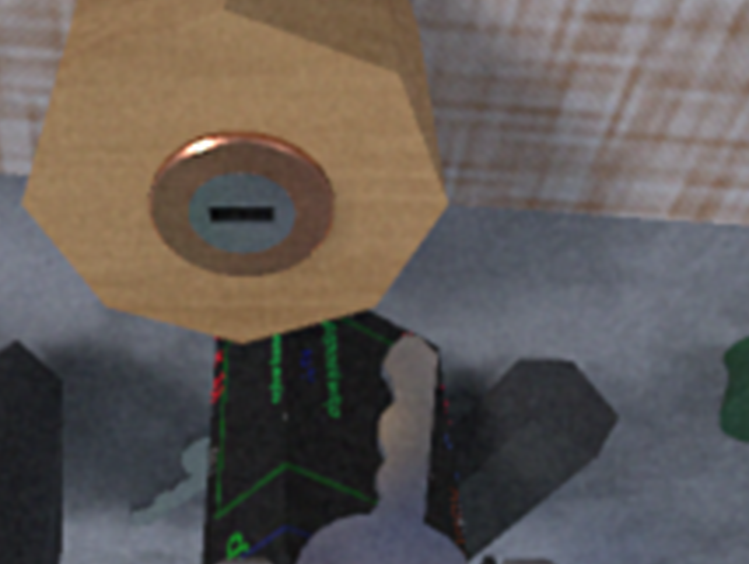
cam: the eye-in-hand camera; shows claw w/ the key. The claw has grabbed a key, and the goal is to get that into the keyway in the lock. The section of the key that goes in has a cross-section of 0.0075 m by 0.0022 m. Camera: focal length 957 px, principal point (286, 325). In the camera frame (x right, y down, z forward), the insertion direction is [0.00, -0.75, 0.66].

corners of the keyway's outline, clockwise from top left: (208, 205), (274, 205), (274, 223), (209, 223)
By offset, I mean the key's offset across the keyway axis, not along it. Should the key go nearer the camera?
Yes
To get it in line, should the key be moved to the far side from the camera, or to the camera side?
To the camera side, 25 mm.
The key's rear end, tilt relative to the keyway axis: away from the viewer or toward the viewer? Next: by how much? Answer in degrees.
toward, 4 degrees
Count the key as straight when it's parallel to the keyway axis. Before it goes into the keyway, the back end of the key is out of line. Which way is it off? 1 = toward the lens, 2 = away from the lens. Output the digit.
1
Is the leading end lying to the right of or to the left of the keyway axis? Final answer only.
right
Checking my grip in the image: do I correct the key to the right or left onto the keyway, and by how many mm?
Left, 22 mm
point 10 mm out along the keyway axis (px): (239, 270)
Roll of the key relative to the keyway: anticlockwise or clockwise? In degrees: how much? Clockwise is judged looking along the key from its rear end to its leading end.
0 degrees
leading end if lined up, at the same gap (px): (241, 221)
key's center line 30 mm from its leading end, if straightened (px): (432, 526)
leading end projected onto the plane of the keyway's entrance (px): (410, 334)
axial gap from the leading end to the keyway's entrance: 1 mm
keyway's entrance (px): (241, 214)
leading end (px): (411, 341)
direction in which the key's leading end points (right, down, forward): [0.17, -0.69, 0.70]
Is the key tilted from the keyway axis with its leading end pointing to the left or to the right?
right
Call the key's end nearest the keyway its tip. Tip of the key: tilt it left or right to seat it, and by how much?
Left by 10°
